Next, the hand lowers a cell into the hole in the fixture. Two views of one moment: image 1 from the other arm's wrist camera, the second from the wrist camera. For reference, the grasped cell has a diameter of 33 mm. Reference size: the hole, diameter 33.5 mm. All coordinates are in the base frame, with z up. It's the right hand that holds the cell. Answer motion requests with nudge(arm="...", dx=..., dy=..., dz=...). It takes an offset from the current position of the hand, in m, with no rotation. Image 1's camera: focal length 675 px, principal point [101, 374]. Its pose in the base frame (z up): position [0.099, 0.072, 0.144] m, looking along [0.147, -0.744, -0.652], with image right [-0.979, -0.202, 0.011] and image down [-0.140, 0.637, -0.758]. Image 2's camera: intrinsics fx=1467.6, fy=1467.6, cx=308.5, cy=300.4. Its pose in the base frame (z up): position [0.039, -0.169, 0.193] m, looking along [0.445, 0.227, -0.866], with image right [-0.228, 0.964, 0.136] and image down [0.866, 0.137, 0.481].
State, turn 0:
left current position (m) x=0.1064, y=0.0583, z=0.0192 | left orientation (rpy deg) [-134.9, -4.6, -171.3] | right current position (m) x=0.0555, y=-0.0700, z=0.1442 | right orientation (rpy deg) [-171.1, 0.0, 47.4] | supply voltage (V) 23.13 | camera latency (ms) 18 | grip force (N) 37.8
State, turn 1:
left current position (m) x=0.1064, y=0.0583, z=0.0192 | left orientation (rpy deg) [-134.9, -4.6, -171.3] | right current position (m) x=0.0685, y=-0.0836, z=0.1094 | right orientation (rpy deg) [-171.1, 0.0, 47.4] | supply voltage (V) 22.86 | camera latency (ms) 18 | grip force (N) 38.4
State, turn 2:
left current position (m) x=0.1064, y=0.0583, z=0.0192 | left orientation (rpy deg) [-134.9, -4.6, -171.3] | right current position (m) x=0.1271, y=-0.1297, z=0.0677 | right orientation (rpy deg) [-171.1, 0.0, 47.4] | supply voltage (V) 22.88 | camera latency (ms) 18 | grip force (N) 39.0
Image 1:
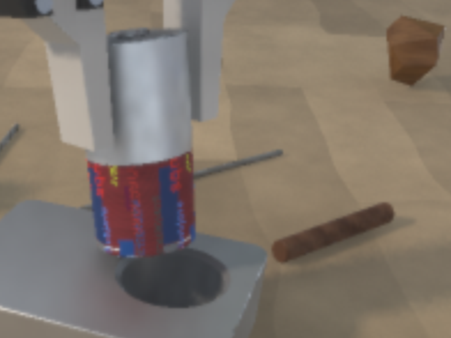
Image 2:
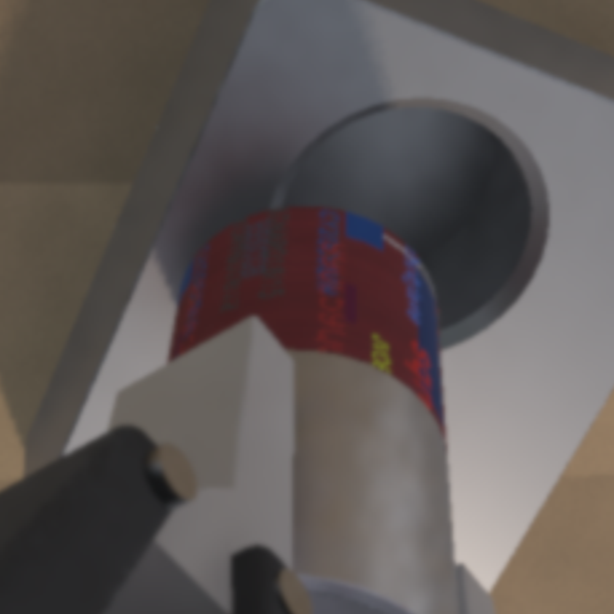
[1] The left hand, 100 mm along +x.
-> nudge(arm="left", dx=0.1000, dy=0.0000, dz=0.0000)
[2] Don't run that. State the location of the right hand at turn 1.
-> x=0.0685, y=-0.0836, z=0.1094
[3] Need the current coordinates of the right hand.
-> x=0.1271, y=-0.1297, z=0.0677
